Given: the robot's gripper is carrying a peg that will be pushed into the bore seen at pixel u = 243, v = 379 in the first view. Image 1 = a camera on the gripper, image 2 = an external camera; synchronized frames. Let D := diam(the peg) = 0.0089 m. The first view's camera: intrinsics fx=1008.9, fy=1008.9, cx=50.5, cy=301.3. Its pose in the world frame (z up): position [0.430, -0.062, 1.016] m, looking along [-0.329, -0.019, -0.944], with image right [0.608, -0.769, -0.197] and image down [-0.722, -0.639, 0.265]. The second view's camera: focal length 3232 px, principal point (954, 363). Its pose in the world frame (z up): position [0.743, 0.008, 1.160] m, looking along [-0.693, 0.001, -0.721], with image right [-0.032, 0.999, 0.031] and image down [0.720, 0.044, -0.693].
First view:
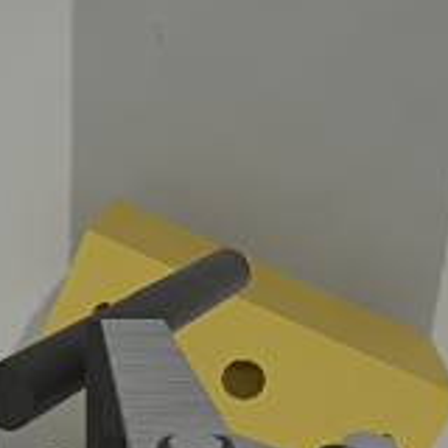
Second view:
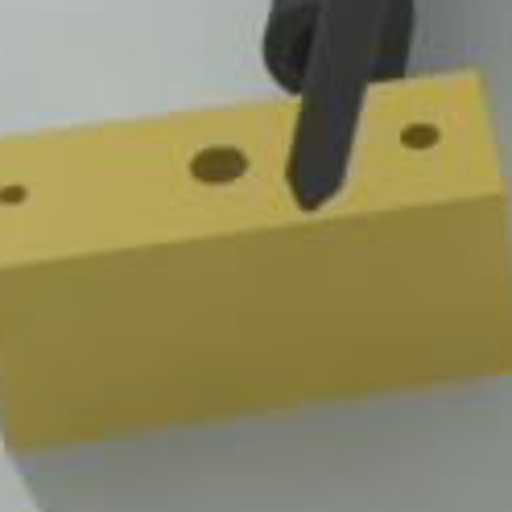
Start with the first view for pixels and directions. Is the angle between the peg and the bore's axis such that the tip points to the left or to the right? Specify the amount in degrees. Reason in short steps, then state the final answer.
Tip at (238, 265)
50 mm back along its center line: (117, 333)
If it were straight, that would be at (231, 344)
The difference has a component of 115.2 px to the left
At about 6.78 px/mm, that's 115.2 / 6.78 = 17.0 mm
Its back end leans asin(17.0 / 50) = 20° that way, so its tip points to the right
=> Right, 20°

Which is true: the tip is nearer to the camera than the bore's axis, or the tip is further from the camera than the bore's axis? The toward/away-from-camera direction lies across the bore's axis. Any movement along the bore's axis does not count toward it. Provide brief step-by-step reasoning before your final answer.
The first view: tip at (238, 265), bore at (243, 379)
The second view: tip at (307, 207), bore at (218, 165)
Let g be the gap along the axis, d the offset away from the first view's camera, and s the offset to the right in the first view
s ≈ -2.4 mm
In the first view it looks -21.8 mm out along the axis: 0.34 g + 0.94 d + 0.02 s = -21.8
In the second view it looks -8.3 mm out along the axis: 0.75 g + 0.63 d - 0.23 s = -8.3
Solving: g = 11.0 mm, d = -27.1 mm
=> Nearer

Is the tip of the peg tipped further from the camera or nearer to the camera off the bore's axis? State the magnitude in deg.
Nearer, 1°
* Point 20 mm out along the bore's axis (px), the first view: (241, 415)
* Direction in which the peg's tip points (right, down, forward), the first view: [0.52, -0.24, 0.82]
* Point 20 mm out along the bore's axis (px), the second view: (201, 68)
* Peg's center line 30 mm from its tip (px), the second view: (347, 37)
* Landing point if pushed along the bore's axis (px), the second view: (315, 259)
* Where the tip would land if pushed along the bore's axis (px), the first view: (239, 252)
